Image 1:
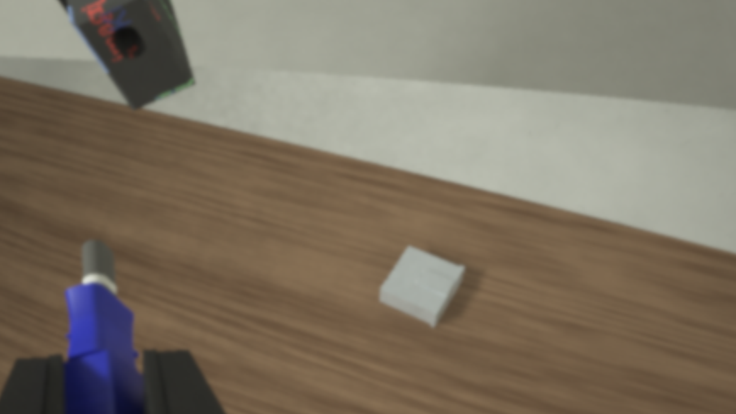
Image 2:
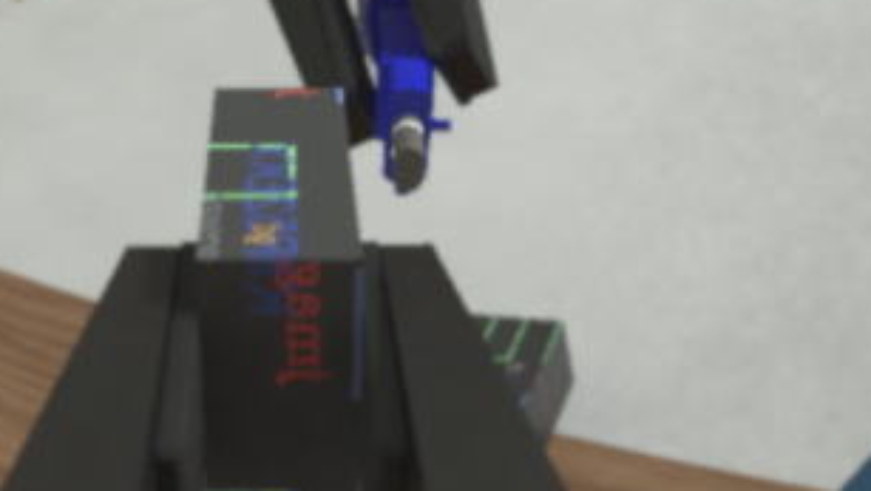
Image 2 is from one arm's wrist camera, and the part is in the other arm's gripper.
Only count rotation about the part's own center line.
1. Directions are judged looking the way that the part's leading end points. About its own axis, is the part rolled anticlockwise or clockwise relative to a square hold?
Anticlockwise
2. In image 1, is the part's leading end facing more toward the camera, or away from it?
Away
